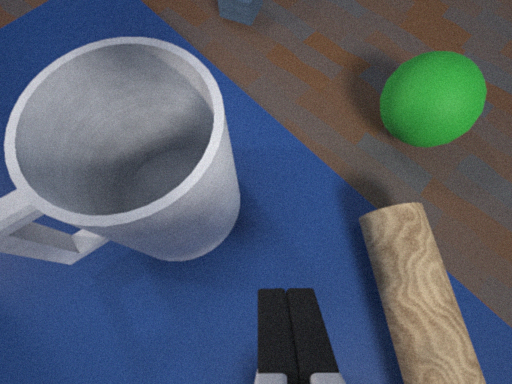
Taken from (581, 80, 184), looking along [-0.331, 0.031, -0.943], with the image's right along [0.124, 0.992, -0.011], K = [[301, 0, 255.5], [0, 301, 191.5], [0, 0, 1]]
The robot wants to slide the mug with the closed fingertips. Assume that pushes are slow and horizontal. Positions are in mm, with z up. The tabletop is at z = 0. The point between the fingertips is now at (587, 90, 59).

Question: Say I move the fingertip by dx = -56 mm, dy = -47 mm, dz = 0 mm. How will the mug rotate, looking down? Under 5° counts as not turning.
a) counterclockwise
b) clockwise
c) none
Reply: c
